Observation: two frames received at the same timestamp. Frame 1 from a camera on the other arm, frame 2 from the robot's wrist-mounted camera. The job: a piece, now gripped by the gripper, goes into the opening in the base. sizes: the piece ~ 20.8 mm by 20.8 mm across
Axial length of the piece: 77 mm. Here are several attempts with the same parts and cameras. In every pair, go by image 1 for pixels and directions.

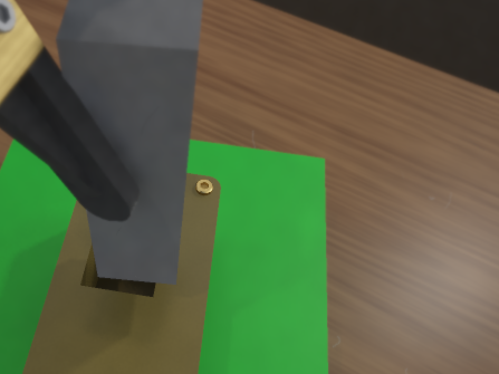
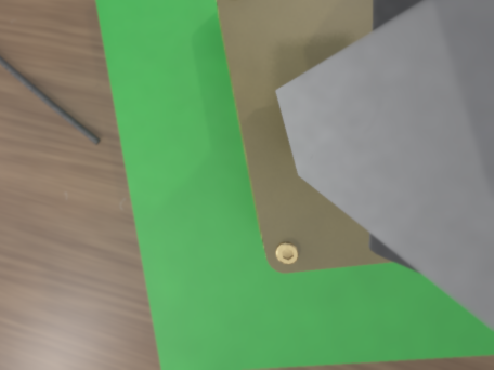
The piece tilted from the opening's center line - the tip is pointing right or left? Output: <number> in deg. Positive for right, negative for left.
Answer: 0
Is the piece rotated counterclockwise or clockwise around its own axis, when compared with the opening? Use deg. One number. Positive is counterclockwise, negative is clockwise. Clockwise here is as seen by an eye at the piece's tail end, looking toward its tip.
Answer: +4
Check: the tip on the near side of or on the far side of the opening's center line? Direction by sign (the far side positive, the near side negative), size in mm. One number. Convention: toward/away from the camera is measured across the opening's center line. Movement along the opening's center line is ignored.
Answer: -4.0
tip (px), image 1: (141, 246)
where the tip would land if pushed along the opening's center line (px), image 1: (141, 269)

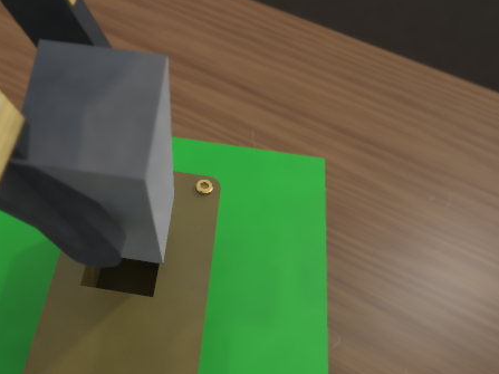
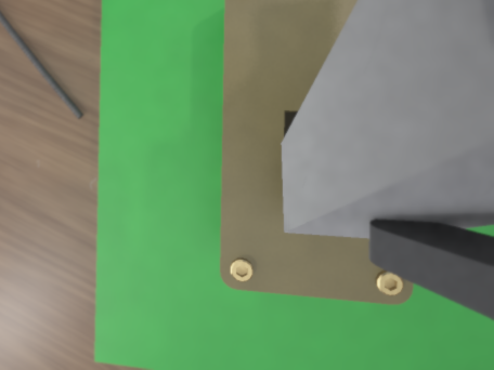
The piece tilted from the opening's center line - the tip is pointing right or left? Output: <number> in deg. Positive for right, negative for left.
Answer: +5
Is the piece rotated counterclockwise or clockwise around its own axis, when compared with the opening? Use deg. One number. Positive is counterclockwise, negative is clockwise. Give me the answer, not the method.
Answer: 0
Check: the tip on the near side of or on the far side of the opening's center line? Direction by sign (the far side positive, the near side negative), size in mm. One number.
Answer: +6.4
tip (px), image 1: (133, 223)
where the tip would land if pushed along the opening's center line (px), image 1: (134, 239)
